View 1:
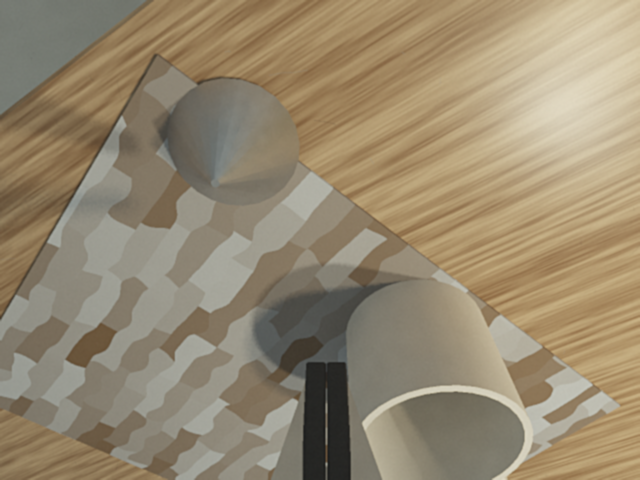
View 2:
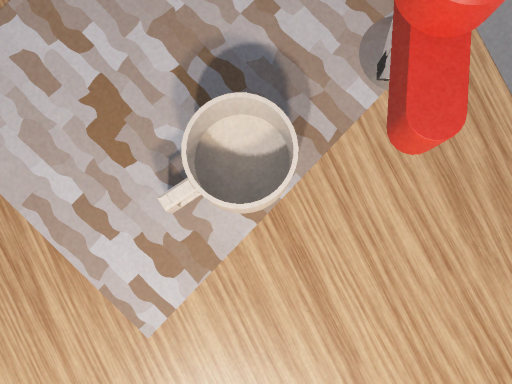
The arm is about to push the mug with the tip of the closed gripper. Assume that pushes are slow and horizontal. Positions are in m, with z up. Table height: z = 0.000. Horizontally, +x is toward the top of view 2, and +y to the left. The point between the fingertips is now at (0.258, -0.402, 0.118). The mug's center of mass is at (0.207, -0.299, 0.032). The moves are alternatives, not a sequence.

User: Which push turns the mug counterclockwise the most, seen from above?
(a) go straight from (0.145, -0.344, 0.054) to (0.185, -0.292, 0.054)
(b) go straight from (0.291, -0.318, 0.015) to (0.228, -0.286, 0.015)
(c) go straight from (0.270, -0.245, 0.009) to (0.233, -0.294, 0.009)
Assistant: (b)

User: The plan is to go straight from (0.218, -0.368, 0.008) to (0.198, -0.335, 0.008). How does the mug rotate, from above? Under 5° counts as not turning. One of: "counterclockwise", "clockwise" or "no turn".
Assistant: clockwise

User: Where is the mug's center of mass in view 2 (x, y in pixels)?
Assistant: (235, 161)

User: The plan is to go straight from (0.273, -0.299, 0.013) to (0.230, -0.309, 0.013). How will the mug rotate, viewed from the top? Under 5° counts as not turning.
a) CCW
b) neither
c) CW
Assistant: c

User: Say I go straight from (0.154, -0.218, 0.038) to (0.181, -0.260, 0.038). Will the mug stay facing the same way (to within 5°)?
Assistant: Yes

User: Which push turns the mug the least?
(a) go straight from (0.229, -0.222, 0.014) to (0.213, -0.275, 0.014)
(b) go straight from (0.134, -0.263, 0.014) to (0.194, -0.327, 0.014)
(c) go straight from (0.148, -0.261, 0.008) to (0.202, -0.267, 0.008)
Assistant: (a)
